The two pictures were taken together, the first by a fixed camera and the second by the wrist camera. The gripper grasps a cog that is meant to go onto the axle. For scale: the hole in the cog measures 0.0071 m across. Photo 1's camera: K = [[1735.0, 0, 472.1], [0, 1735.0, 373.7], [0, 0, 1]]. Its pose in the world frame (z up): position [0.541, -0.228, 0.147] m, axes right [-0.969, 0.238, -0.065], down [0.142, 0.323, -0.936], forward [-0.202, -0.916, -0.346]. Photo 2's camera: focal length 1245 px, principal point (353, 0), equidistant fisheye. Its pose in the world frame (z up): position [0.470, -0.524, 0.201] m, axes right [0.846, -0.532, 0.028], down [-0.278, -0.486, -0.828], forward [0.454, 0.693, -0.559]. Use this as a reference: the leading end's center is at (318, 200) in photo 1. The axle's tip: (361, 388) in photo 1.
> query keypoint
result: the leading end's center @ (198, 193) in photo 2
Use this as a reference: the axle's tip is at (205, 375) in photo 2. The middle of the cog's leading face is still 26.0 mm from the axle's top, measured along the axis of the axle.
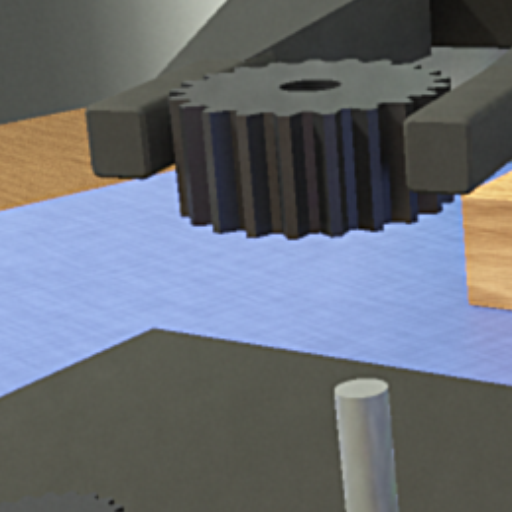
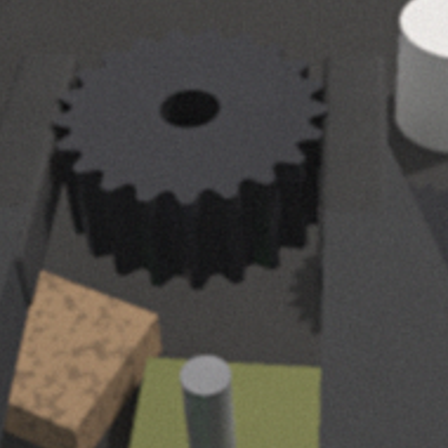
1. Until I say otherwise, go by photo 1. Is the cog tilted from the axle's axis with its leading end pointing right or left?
left
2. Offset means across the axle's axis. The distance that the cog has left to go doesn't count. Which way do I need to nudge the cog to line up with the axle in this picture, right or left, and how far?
Right, 3 mm
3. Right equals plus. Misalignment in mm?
-3 mm
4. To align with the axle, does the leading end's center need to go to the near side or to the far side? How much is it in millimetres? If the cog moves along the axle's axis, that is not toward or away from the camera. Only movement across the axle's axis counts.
far side, 7 mm
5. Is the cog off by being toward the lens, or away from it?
Toward the lens, 7 mm.
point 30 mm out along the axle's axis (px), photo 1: (339, 151)
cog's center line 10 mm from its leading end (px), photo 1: (312, 115)
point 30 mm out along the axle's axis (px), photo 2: (191, 211)
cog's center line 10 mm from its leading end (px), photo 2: (192, 131)
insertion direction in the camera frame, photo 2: [-0.03, 0.83, 0.56]
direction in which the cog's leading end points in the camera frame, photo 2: [0.00, 0.83, 0.56]
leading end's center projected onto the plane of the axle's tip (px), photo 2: (209, 332)
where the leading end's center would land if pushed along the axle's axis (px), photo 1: (338, 410)
